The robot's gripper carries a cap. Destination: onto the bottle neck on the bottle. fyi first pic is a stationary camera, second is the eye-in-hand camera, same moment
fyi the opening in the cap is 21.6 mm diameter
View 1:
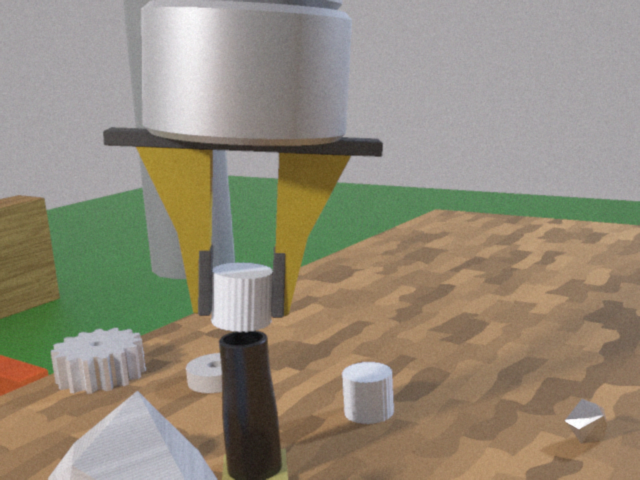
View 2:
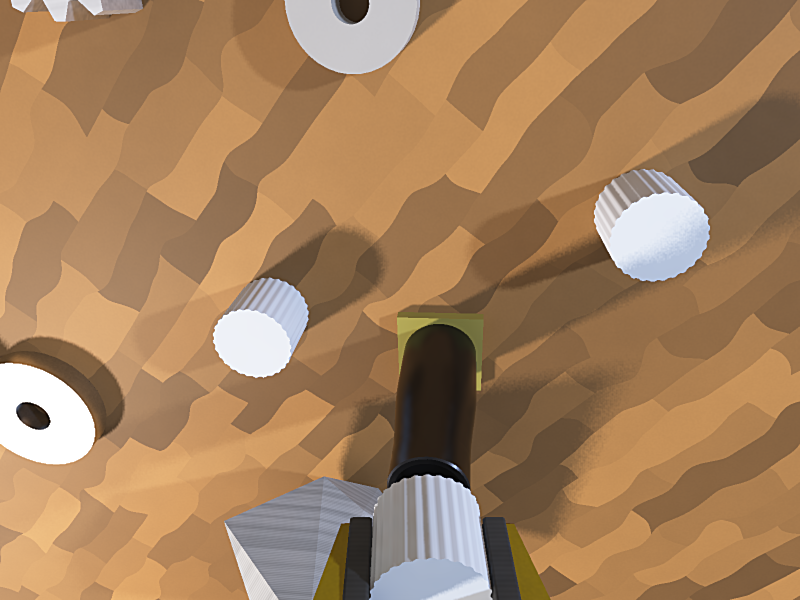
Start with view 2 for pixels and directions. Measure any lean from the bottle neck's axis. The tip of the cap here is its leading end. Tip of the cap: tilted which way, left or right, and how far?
6° to the left

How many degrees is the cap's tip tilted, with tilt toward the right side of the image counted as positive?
-6°

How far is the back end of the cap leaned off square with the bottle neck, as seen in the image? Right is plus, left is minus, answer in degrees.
6°
